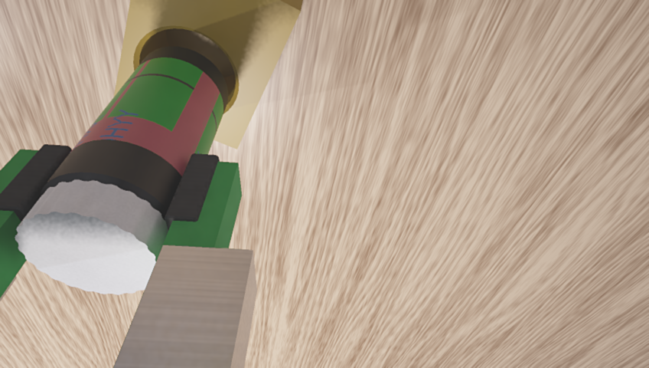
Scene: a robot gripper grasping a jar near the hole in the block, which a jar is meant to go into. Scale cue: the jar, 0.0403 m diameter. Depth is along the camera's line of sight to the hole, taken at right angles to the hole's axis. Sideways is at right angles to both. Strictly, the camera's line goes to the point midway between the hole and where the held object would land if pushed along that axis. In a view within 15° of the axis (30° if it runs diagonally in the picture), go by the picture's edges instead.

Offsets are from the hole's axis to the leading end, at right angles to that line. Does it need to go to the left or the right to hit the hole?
left

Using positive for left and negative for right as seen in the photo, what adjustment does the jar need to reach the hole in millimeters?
+1.3 mm
